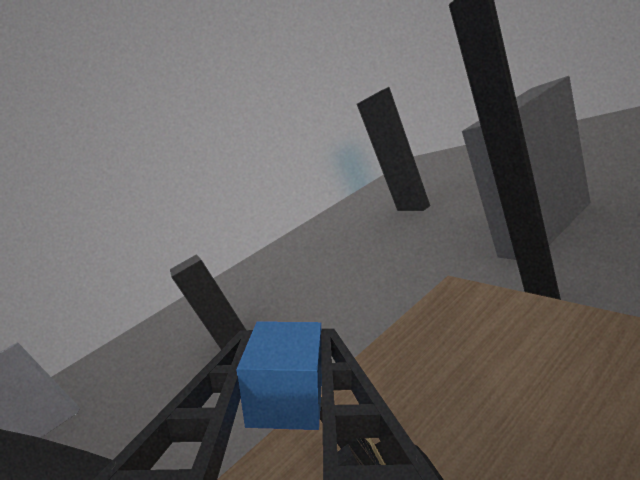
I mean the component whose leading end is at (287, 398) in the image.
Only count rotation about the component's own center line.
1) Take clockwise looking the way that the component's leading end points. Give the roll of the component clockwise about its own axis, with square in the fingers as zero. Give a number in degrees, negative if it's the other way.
3
